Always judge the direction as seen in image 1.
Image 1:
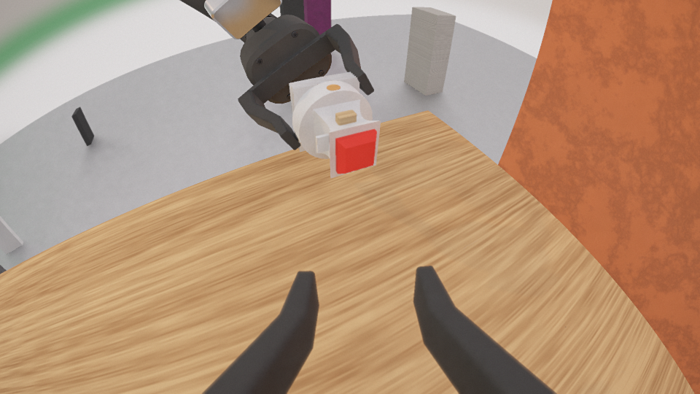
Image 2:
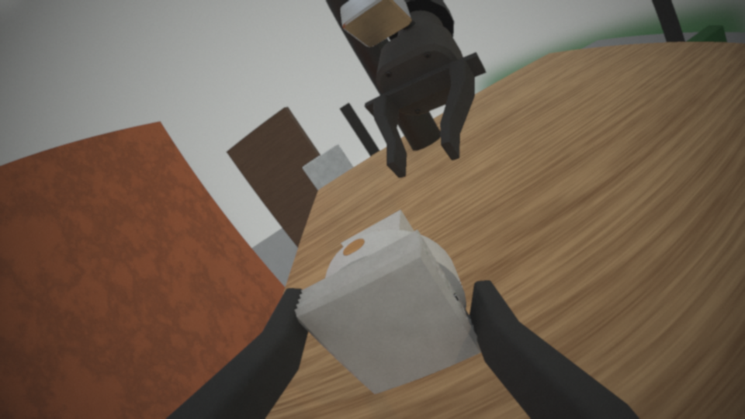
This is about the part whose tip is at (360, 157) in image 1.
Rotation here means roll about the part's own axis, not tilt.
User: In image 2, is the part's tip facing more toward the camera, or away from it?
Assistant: Away
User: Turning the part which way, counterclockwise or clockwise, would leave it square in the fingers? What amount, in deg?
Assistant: Counterclockwise, 29 deg
